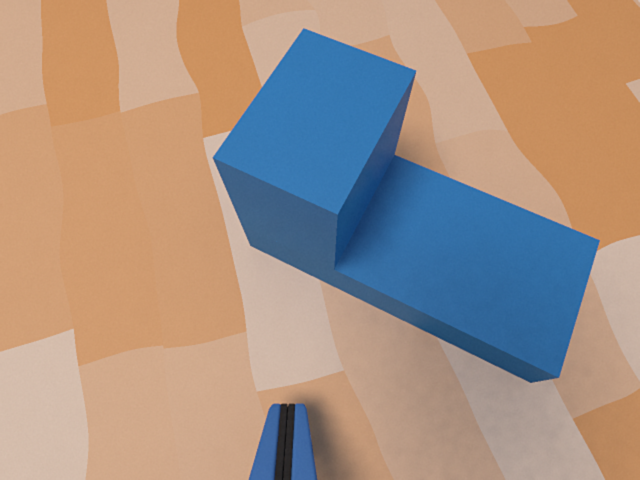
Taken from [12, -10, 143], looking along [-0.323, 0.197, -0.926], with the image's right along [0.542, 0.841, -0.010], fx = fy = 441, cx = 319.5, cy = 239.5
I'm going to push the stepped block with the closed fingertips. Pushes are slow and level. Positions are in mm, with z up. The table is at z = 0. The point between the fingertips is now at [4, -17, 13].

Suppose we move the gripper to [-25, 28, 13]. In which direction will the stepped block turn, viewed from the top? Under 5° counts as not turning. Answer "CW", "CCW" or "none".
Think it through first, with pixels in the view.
The push goes from [288, 407] to [361, 243].
In the view, it goes mostly up.
The center of mass is at [378, 210]. Projected to the push's height, it's at [376, 220].
The push's line passes through the center of mass.
Pushing up, through the center of mass, slides it with almost no turn.
Answer: none

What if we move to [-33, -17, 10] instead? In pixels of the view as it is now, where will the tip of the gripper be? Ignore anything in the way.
[227, 301]

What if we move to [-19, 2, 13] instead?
[303, 302]
